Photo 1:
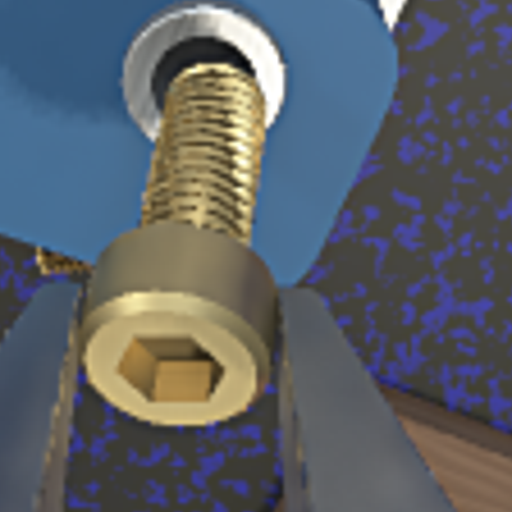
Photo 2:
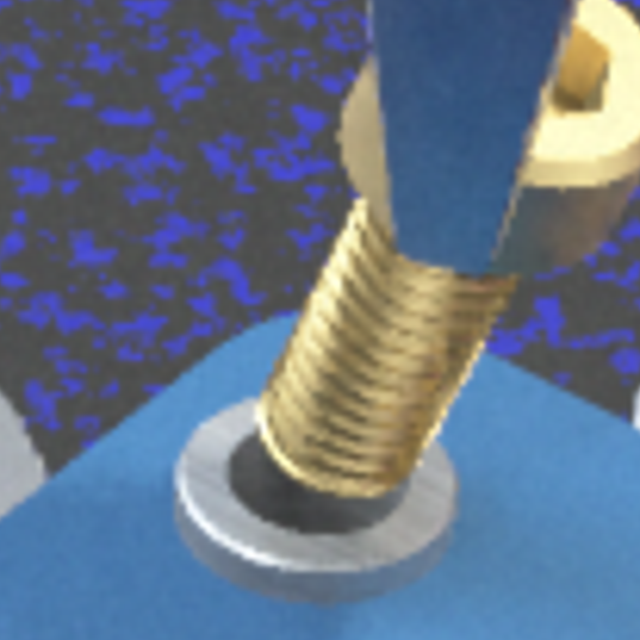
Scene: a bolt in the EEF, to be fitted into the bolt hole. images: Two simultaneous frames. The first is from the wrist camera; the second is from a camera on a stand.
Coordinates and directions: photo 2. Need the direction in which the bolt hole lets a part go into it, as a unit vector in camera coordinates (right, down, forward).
[0.05, 0.70, 0.71]

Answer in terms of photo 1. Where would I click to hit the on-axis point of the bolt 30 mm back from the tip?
(182, 300)

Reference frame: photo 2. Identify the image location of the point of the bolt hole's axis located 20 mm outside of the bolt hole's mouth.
(344, 245)

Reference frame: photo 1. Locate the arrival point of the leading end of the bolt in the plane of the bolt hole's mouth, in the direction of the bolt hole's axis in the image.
(217, 90)

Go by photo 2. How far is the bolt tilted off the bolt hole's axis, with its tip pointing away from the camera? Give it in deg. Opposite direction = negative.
10

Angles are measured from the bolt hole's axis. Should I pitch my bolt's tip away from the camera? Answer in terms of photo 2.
No.

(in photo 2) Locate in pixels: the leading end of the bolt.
(336, 432)

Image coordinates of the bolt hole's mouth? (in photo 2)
(317, 475)

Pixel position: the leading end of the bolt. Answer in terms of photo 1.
(217, 100)

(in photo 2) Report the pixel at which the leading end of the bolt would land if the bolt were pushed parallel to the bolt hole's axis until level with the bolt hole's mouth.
(332, 464)

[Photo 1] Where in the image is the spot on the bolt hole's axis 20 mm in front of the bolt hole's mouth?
(204, 165)

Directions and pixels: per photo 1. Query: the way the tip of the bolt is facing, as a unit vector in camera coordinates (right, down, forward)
[0.12, -0.56, 0.82]

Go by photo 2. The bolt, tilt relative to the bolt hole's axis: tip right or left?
Left

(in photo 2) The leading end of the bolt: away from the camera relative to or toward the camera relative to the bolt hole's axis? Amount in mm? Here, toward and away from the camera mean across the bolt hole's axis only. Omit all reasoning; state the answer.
Away, 1.4 mm

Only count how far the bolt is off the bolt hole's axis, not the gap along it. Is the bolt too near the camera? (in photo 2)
No

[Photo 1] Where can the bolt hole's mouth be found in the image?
(204, 85)

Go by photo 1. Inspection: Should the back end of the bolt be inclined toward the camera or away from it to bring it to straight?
The back end should be inclined 16° toward the camera.

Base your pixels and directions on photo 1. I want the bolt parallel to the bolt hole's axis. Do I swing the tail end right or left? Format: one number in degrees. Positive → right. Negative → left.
7
